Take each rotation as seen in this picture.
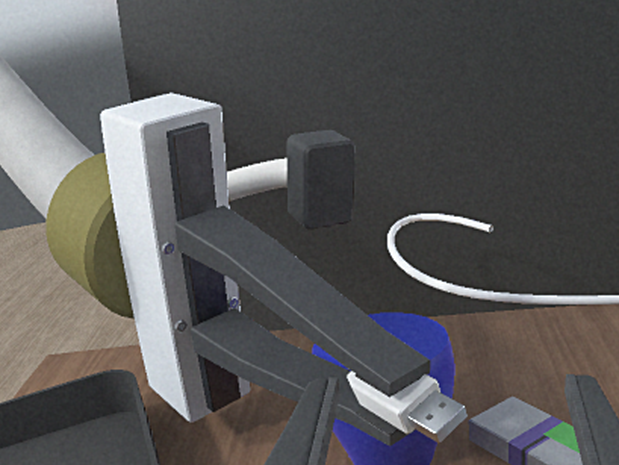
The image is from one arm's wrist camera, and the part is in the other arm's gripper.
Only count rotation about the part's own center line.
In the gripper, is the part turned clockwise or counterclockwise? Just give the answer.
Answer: Counterclockwise
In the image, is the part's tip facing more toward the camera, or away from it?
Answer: Toward
